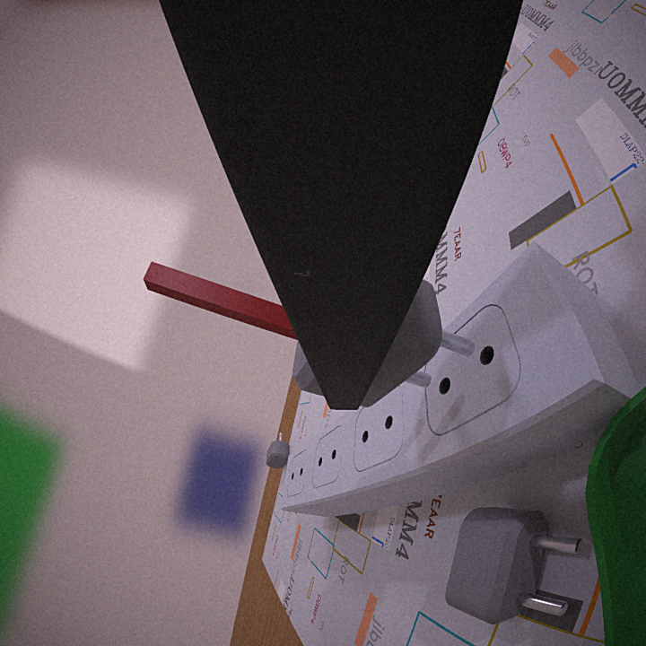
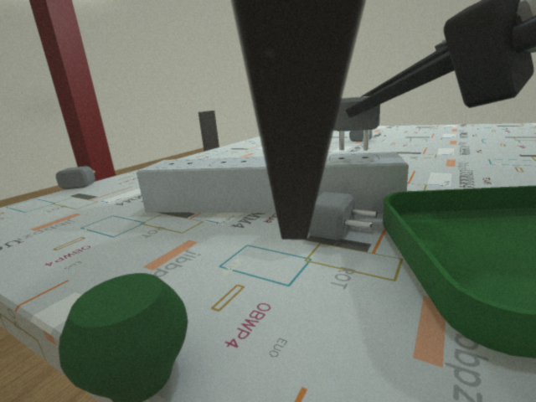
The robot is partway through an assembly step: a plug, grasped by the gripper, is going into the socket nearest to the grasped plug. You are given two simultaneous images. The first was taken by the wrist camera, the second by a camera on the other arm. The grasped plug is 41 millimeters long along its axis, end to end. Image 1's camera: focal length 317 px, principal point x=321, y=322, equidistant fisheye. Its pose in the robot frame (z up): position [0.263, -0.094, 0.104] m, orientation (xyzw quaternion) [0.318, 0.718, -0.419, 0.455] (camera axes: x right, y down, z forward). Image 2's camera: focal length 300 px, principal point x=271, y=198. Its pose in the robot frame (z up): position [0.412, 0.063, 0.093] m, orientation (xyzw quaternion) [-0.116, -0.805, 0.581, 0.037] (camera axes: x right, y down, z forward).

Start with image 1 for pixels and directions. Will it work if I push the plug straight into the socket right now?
Yes. It's lined up and straight, so guide it straight in.
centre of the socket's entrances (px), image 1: x=464, y=371
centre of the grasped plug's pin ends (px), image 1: x=448, y=366
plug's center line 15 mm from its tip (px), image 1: x=406, y=352
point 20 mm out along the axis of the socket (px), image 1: x=411, y=353
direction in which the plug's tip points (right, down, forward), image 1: [0.92, 0.32, 0.24]
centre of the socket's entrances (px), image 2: x=353, y=157
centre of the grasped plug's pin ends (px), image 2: x=353, y=149
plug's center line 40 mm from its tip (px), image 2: x=354, y=98
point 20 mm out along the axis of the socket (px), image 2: x=353, y=133
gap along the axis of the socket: 7 mm
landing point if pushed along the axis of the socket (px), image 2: x=353, y=157
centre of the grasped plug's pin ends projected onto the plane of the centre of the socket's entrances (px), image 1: x=464, y=372
